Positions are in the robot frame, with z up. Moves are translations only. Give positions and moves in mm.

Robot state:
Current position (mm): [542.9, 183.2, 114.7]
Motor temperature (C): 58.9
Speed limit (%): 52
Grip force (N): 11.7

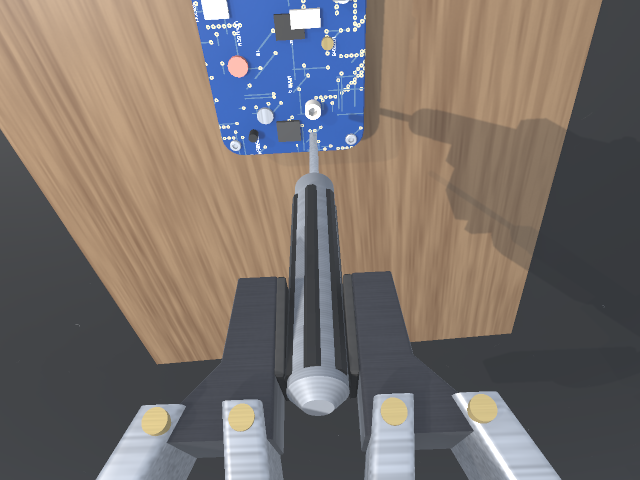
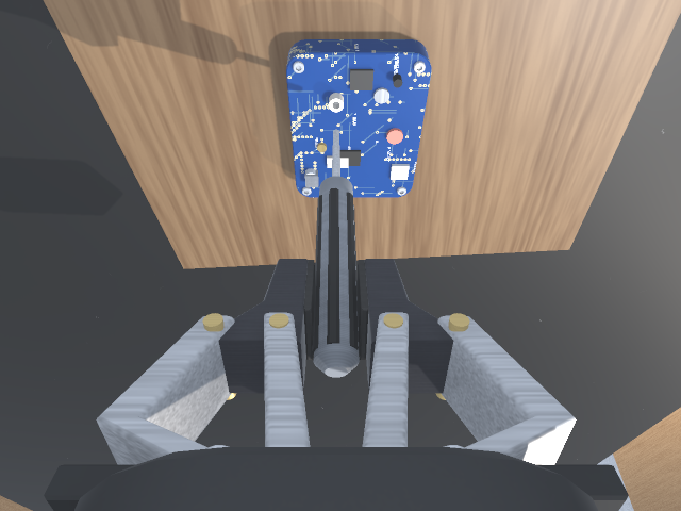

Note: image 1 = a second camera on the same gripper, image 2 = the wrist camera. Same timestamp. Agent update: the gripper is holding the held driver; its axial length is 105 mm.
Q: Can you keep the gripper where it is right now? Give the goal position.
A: [542.9, 183.2, 114.7]

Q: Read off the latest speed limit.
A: 52%

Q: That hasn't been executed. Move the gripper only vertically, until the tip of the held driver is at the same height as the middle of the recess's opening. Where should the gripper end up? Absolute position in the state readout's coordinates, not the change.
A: [542.9, 183.2, 95.2]
